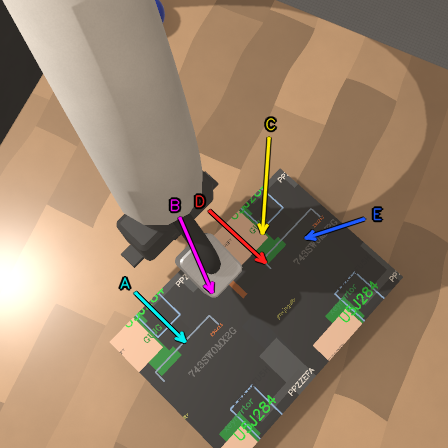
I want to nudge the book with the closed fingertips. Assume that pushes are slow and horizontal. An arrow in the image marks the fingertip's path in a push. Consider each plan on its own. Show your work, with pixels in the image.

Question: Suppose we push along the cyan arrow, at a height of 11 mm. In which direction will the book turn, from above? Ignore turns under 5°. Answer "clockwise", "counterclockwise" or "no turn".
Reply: Center of mass: [257, 310]
Path: [135, 293] to [184, 341]
Looking along the push, its line passes 65 mm right of the center of mass.
Pushing on the right turns it counterclockwise.
Answer: counterclockwise

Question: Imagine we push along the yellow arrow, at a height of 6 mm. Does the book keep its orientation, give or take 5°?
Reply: Center of mass: [257, 310]
Path: [269, 138] to [262, 232]
The line of the push goes through the center of mass.
The fingertip meets that side 51° from head-on, so it slides along it, and the force ends up left of the center of mass.
That turns it clockwise.
Answer: No.

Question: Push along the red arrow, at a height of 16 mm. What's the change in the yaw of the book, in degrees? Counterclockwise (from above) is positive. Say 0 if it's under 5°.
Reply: Center of mass: [257, 310]
Path: [209, 211] to [264, 262]
Looking along the push, its line passes 36 mm left of the center of mass.
Pushing on the left turns it clockwise.
Answer: -14
